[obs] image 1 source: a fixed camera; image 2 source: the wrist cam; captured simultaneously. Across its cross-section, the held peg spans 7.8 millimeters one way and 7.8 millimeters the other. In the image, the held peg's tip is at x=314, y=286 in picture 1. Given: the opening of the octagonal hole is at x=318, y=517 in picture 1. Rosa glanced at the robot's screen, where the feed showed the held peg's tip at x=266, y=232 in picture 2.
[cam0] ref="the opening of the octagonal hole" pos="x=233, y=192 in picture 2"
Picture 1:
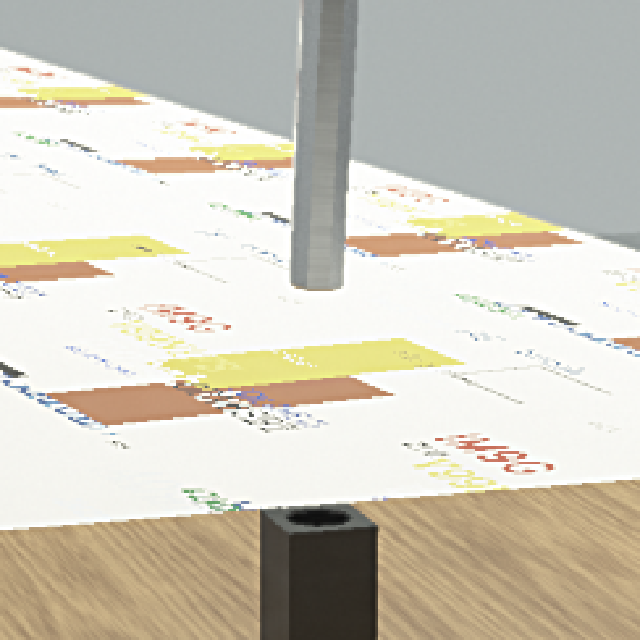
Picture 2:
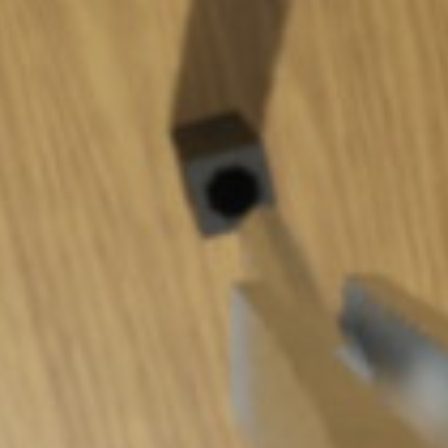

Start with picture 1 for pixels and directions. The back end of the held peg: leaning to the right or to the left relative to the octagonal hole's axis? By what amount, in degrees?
Right, 3°

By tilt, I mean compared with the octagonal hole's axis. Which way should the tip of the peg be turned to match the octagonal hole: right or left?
Right

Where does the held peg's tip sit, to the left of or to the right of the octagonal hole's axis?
Left

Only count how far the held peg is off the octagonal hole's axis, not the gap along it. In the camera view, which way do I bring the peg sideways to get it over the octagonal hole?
To the right

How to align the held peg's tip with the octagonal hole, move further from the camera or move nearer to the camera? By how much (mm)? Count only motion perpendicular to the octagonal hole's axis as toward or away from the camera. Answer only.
Further, 1.1 mm
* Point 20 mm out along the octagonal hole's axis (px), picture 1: x=319, y=389
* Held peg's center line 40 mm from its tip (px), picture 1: x=328, y=15
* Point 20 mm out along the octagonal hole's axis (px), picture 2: x=247, y=216
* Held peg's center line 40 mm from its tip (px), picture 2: x=294, y=298
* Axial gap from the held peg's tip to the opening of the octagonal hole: 36.0 mm
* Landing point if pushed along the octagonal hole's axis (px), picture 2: x=238, y=186
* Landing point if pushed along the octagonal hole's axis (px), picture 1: x=313, y=519

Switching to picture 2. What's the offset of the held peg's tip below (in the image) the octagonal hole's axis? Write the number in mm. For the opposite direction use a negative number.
-1.0

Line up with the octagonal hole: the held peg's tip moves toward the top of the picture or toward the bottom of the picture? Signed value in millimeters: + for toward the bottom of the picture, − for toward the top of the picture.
1.0
